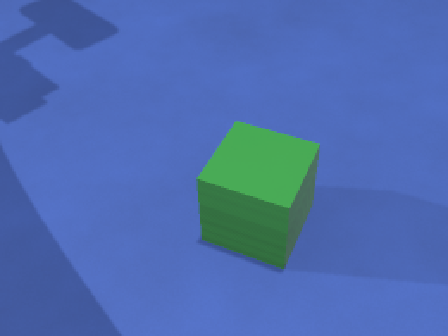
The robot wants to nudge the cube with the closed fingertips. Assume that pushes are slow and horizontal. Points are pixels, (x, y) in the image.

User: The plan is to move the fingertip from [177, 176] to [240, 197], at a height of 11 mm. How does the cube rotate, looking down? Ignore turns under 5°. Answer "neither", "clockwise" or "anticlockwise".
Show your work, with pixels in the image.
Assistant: In the image, it goes mostly right.
The center of mass is at [259, 193]. Projected to the push's height, it's at [259, 204].
The push's line passes through the center of mass.
Pushing right, through the center of mass, slides it with almost no turn.
Answer: neither
